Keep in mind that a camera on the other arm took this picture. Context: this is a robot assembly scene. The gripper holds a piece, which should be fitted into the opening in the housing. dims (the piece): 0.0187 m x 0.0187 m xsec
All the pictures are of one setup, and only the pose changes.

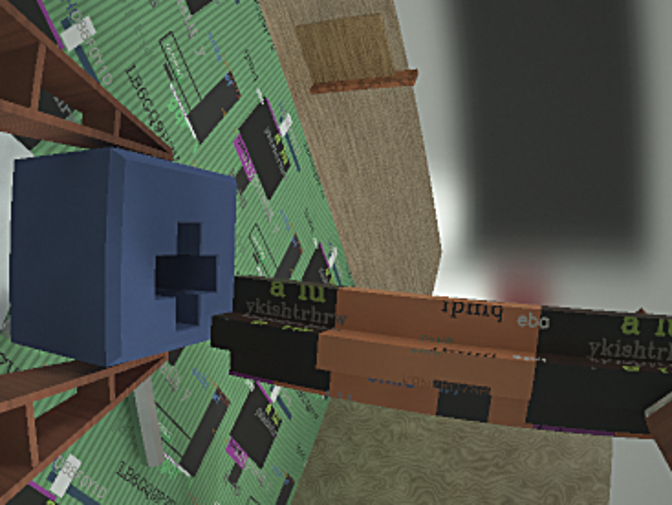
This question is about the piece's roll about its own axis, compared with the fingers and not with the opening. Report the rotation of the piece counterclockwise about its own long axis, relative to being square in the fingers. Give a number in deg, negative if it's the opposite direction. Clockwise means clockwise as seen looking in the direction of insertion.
-21
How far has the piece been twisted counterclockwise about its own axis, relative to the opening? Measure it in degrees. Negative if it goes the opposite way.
0
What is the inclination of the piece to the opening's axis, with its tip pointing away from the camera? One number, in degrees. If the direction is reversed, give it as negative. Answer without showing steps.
2
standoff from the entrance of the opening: 12 mm

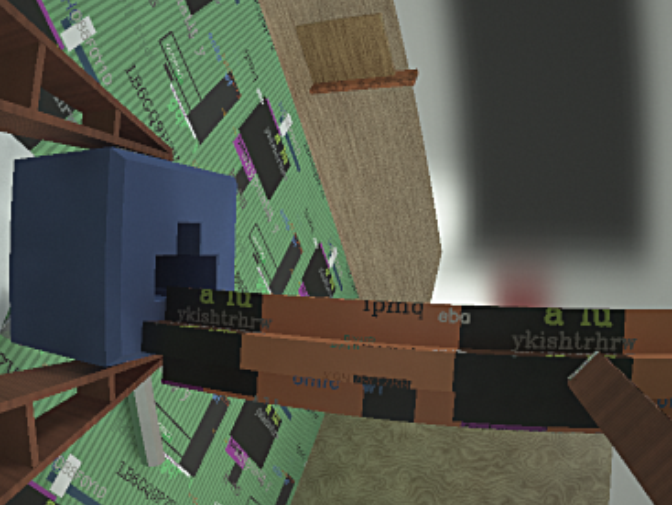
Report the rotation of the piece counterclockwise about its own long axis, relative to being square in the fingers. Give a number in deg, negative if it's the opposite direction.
-6
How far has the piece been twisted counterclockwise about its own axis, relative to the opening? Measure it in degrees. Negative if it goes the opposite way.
-6
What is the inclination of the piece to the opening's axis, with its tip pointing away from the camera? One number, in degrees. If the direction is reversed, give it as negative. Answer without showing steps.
-1
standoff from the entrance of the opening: 0 mm

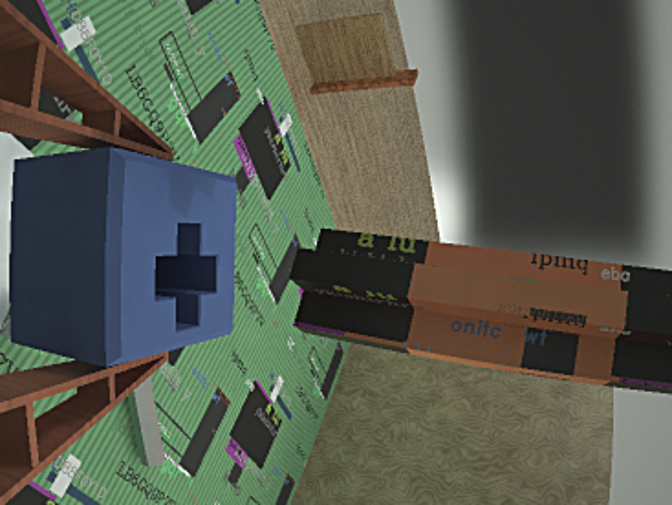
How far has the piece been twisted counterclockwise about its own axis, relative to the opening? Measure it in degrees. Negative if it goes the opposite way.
-22
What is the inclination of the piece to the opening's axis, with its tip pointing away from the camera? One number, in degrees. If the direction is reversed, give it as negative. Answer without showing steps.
3
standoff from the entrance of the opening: 26 mm

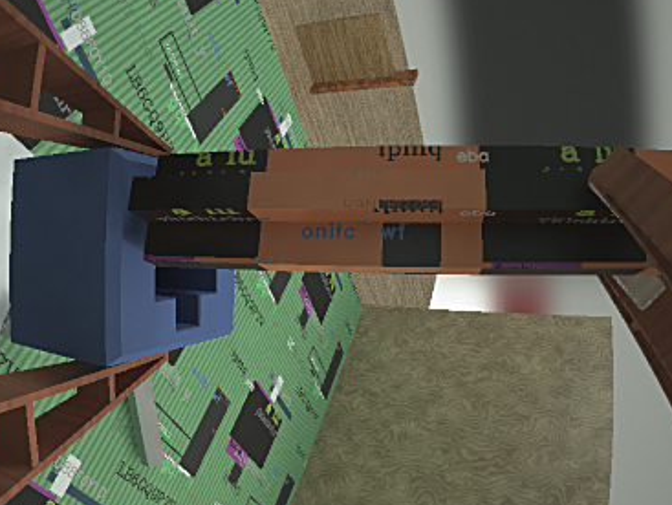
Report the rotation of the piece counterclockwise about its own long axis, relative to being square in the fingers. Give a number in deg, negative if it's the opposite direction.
0
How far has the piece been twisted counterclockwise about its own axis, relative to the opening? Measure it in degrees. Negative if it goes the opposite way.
-13
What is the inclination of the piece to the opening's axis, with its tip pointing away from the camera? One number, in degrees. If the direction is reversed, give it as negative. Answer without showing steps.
-8
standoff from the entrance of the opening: 3 mm
